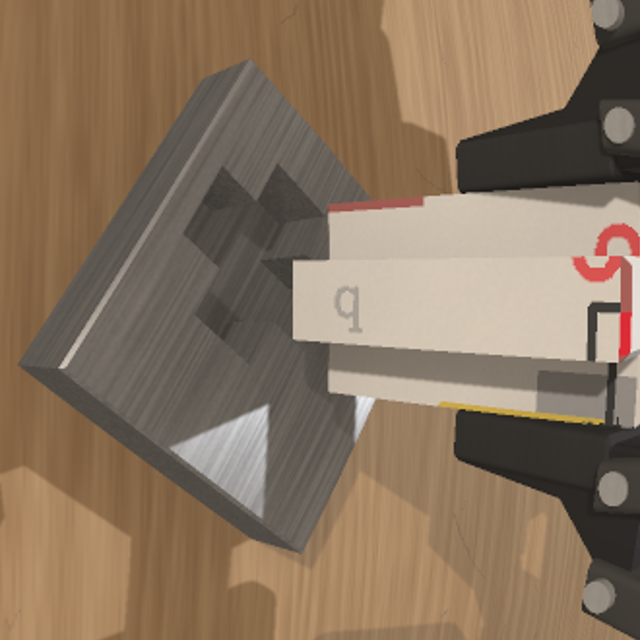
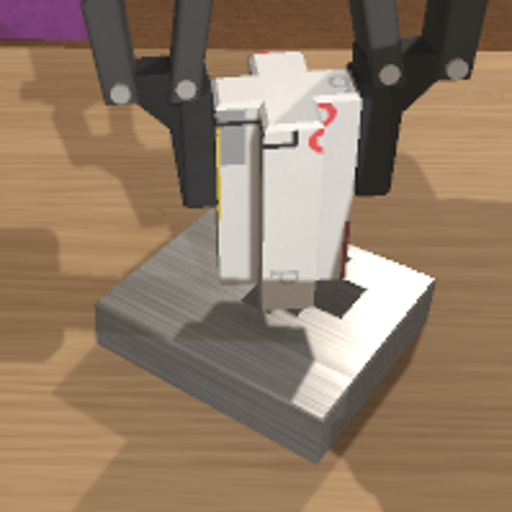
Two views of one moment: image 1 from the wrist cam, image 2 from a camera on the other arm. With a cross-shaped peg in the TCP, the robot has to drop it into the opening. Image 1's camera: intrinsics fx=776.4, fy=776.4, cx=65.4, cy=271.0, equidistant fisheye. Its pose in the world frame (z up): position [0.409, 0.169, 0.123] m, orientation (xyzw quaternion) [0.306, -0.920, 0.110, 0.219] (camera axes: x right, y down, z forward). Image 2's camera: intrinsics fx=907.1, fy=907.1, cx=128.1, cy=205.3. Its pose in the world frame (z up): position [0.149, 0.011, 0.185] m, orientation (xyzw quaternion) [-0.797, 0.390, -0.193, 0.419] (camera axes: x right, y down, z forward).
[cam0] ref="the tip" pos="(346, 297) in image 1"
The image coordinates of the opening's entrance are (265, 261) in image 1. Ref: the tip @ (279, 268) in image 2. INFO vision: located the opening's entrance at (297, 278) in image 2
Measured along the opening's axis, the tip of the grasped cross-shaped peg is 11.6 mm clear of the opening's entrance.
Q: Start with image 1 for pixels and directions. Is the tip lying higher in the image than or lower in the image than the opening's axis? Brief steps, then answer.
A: Tip at (346, 297), opening at (265, 261)
Gap along the axis ≈ 11.6 mm
Pushed straight in, it lands at (302, 299)
Its miss has a component of 41.3 px down in the image
Scale that way ≈ 5.26 px/mm
Offset = 41.3 / 5.26 = 7.9 mm
Answer: lower
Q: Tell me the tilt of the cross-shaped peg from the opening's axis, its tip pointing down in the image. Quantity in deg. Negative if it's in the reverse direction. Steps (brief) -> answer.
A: Tip at (346, 297)
50 mm back along its center line: (606, 303)
If it were straight, that would be at (597, 280)
The difference has a component of 24.1 px down in the image
At about 7.0 px/mm, that's 24.1 / 7.0 = 3.4 mm
Its rear end leans asin(3.4 / 50) = 4° that way, so its tip points up in the image
Answer: -4
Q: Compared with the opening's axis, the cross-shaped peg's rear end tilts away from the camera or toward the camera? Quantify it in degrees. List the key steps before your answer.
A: If it were straight, the cross-shaped peg would be seen about 49° from end-on
It's seen about 53° from end-on
Its rear end leans 53 - 49 = 4° away from the camera, so its tip points toward the camera
Answer: 4 degrees away
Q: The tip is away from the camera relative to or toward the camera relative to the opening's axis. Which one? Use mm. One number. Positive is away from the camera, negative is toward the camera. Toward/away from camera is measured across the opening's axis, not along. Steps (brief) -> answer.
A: Image 1: tip at (346, 297), opening at (265, 261)
Image 2: tip at (279, 268), opening at (297, 278)
Let g be the gap along the axis, d the offset away from image 1's camera, and s the offset downward in image 1
s ≈ 7.9 mm
In image 1 it looks 14.3 mm out along the axis: 0.68 g + 0.73 d - 0.03 s = 14.3
In image 2 it looks 2.1 mm out along the axis: 0.78 g - 0.61 d - 0.17 s = 2.1
Solving: g = 11.6 mm, d = 9.1 mm
Answer: 9.1
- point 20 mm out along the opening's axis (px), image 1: (344, 252)
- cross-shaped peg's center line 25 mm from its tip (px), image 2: (281, 197)
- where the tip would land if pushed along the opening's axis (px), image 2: (276, 300)
